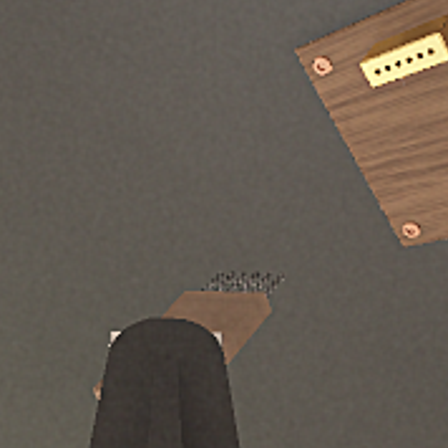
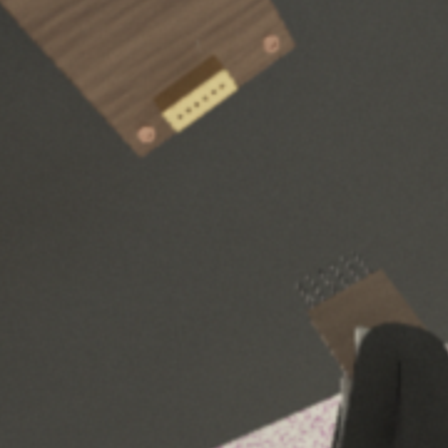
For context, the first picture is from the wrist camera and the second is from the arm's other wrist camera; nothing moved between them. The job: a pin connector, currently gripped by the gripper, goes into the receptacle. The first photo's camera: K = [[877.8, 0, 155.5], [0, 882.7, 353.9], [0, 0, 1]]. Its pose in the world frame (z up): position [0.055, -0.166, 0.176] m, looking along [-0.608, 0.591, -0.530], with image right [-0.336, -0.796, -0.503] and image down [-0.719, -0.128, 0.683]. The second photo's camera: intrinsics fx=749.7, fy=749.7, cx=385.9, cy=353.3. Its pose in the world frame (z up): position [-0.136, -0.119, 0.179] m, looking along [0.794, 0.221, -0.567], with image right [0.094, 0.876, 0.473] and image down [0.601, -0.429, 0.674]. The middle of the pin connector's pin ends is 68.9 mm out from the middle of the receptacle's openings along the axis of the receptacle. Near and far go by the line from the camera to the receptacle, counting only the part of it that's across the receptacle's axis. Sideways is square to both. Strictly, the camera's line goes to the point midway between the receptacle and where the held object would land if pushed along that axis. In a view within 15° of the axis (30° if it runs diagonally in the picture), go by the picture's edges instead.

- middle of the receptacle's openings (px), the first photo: (403, 62)
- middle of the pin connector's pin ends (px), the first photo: (251, 273)
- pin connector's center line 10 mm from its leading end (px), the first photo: (220, 308)
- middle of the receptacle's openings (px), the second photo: (201, 101)
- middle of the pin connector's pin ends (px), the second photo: (326, 267)
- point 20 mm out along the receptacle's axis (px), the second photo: (230, 143)
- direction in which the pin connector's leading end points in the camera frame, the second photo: [-0.51, -0.72, 0.48]
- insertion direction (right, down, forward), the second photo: [-0.47, -0.67, 0.57]
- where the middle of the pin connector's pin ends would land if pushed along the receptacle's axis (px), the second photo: (206, 97)
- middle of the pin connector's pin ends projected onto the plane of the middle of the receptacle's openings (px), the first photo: (396, 65)
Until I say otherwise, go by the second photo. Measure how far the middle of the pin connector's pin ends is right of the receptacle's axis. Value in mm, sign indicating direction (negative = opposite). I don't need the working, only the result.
1.7
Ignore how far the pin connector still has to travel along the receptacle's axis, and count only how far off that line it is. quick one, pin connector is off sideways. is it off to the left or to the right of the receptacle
to the right
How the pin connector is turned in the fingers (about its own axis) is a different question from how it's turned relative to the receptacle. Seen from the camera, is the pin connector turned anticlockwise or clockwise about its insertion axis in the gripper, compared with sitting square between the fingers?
Anticlockwise
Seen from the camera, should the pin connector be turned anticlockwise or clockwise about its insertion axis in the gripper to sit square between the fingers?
Clockwise
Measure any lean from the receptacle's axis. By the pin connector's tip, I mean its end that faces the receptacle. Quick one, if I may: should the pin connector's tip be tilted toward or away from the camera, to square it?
Away
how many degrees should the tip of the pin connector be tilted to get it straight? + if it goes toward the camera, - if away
-6°
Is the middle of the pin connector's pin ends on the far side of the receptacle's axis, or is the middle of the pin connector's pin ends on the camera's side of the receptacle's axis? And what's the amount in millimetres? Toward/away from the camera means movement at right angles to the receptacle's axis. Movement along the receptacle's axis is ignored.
camera's side, 0.1 mm
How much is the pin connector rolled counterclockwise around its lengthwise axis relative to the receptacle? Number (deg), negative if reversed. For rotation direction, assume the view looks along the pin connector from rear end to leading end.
-11
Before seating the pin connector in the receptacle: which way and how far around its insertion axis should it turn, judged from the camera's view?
counterclockwise 11°
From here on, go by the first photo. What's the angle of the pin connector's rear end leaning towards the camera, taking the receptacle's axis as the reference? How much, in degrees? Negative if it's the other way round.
3
